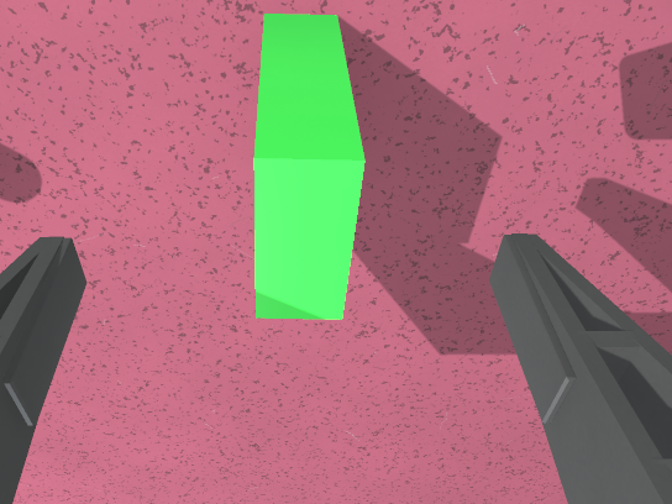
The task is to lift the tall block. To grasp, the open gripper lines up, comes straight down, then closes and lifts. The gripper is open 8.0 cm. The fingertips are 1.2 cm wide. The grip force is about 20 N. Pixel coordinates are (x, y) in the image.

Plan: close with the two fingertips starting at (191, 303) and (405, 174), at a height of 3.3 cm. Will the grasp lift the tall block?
No
